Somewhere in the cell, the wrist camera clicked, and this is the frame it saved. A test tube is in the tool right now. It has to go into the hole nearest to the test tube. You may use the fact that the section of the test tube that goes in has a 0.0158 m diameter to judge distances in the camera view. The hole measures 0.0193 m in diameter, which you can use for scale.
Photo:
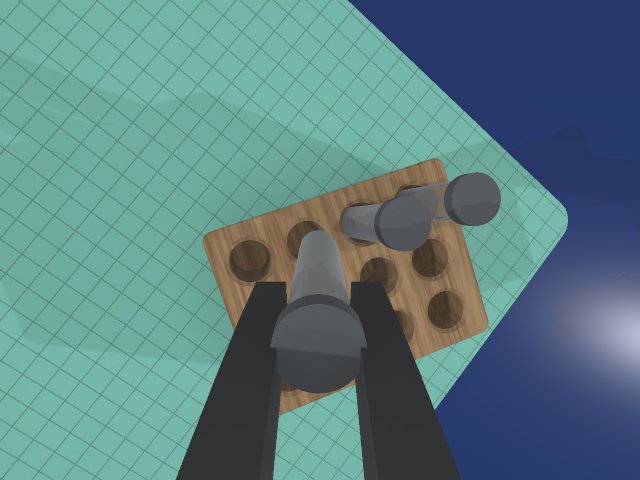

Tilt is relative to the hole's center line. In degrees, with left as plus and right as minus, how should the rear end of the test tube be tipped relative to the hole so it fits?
-9.8°
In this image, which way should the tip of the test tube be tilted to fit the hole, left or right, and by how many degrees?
Left, 9.8 degrees
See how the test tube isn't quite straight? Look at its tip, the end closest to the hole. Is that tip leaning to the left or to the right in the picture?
Right
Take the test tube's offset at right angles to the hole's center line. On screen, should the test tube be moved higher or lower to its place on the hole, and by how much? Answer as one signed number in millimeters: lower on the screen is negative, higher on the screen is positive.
+2 mm
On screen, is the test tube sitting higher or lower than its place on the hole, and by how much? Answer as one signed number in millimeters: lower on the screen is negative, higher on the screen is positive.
-2 mm
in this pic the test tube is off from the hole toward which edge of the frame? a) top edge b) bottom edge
b
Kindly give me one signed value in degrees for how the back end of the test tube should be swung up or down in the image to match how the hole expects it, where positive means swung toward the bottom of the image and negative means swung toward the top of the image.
-8.1°
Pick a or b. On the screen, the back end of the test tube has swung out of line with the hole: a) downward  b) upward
a
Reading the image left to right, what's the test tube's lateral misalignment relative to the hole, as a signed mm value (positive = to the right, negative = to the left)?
+3 mm
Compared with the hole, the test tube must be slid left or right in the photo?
Left
